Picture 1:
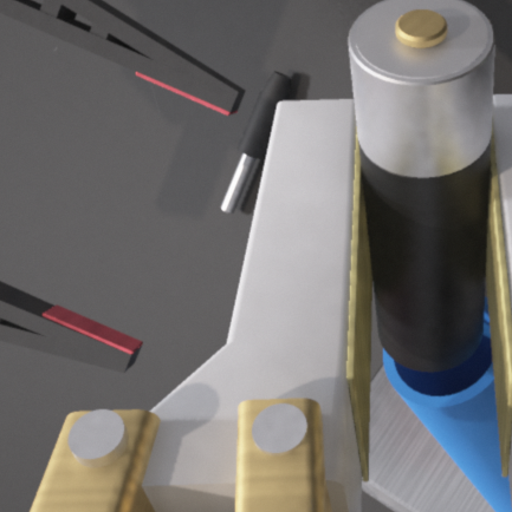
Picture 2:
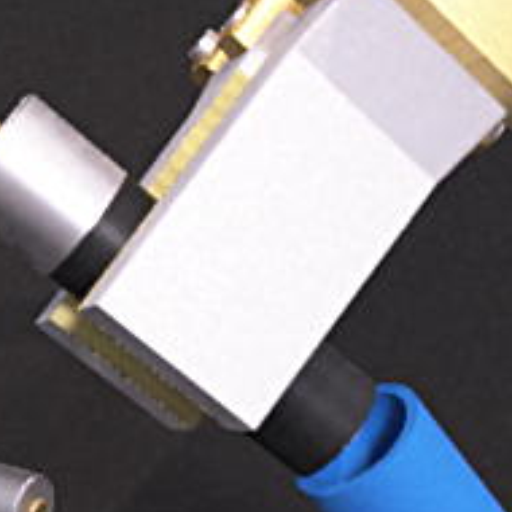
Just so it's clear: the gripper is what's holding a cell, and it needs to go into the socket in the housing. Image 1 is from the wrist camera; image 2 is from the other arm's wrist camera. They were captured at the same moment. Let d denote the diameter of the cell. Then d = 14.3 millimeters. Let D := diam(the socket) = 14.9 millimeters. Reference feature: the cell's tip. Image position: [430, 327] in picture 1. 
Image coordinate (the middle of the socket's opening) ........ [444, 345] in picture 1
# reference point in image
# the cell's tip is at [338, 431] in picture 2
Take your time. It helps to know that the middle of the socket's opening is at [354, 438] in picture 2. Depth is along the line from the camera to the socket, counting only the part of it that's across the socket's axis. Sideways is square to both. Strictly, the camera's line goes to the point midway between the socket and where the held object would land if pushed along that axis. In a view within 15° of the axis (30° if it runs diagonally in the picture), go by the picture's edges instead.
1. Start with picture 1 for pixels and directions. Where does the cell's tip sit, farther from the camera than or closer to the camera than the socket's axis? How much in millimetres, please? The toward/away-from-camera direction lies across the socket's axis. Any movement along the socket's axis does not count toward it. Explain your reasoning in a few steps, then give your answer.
Picture 1: leading end at [430, 327], socket at [444, 345]
Picture 2: leading end at [338, 431], socket at [354, 438]
Let g be the gap along the axis, d the offset away from picture 1's camera, and s the offset to the right in picture 1
s ≈ -0.3 mm
In picture 1 it looks 3.0 mm out along the axis: 0.51 g + 0.86 d = 3.0
In picture 2 it looks 1.9 mm out along the axis: 0.85 g - 0.37 d + 0.37 s = 1.9
Solving: g = 3.1 mm, d = 1.7 mm
Answer: Farther, 1.7 mm
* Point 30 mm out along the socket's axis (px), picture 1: [368, 229]
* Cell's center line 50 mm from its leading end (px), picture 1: [421, 33]
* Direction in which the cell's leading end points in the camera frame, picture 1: [0.02, 0.68, 0.73]
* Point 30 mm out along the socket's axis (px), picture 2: [205, 256]
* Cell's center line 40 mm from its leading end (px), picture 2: [64, 207]
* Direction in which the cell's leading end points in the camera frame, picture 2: [0.72, 0.57, 0.40]
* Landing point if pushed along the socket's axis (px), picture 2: [352, 448]
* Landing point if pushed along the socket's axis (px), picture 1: [437, 337]
